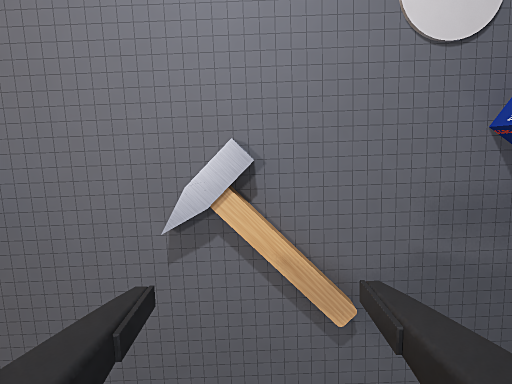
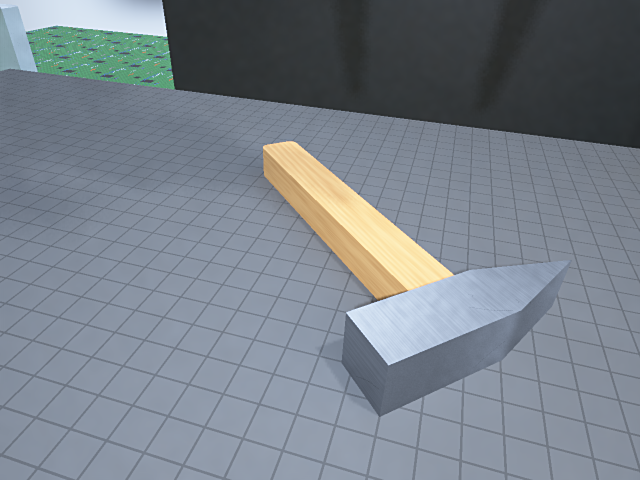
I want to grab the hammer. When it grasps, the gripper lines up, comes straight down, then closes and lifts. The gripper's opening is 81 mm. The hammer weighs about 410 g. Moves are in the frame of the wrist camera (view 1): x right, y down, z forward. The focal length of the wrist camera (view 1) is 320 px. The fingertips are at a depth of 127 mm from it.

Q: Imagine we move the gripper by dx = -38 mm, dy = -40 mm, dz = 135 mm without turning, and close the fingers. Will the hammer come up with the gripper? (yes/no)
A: yes

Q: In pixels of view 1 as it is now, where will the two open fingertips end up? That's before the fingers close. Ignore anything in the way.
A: [161, 193] and [259, 190]

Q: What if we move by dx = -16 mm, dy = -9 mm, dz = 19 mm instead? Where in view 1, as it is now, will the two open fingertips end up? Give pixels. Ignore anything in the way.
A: [132, 261] and [310, 257]

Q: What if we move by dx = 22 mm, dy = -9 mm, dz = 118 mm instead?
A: [232, 233] and [337, 231]
